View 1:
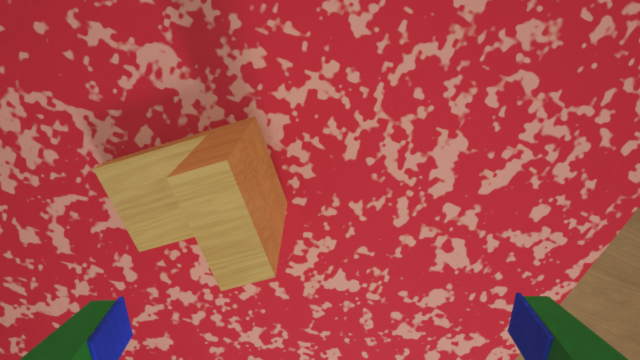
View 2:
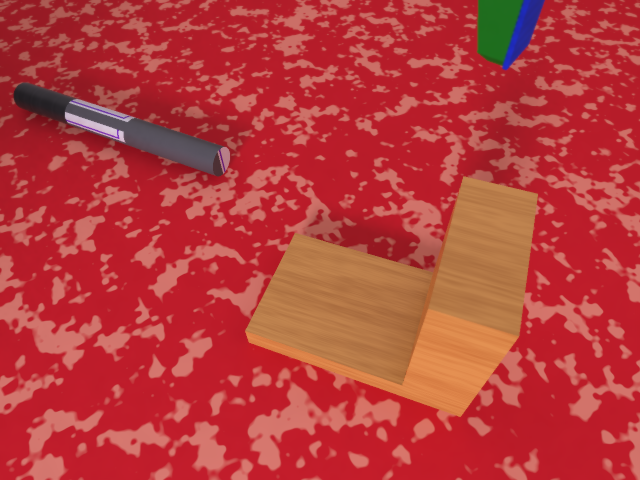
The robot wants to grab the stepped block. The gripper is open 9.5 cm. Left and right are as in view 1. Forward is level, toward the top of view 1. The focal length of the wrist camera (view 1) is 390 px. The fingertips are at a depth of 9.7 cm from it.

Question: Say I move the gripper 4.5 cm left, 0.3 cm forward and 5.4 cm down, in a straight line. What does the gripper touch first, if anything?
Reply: Nothing
